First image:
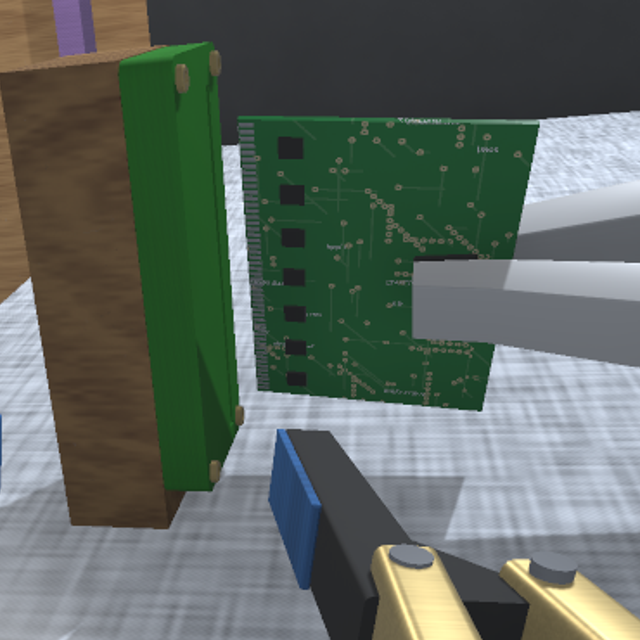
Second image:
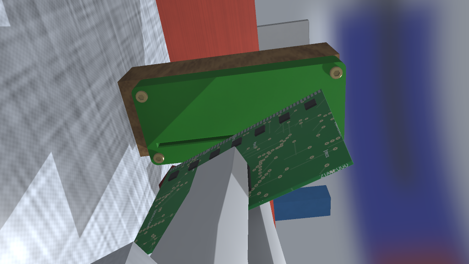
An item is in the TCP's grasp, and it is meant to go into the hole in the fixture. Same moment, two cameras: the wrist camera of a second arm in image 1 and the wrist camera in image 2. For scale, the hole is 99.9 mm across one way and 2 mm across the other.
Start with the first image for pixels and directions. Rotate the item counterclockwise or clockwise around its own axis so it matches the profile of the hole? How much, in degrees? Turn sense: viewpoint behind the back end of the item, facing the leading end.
25 degrees clockwise
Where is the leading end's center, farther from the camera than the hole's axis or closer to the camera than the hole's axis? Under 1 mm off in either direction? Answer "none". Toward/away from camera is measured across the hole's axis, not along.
closer
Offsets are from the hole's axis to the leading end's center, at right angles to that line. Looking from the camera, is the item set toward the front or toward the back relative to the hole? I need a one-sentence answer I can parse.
It is set toward the front.
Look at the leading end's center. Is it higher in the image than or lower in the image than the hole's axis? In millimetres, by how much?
1.5 mm lower
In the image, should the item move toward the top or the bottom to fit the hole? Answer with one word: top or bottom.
top
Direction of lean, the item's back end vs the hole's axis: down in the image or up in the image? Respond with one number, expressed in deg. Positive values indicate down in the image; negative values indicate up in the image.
+5
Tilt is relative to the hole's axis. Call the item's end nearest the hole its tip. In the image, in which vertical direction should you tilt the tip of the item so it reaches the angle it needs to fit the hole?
Down
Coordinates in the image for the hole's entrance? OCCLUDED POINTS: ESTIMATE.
[220, 267]
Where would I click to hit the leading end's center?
[249, 272]
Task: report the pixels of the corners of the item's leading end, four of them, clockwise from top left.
[239, 125], [257, 381], [256, 385], [237, 128]
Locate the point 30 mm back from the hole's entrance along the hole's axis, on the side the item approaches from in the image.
[323, 264]
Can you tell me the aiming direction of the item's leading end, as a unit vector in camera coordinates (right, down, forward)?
[-0.96, -0.11, 0.27]
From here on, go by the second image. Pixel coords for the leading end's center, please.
[239, 133]
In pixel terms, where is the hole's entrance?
[240, 135]
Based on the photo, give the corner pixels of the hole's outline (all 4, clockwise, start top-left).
[161, 143], [321, 125], [321, 128], [161, 146]
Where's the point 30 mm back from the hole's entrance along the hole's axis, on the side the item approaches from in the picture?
[241, 163]
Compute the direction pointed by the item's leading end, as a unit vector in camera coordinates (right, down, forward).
[0.09, -0.45, 0.89]
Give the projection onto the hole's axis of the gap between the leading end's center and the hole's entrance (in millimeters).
9.6
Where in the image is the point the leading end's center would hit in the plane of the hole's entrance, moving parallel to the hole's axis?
[239, 125]
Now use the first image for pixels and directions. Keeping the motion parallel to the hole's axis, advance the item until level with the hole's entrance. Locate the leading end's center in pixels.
[216, 273]
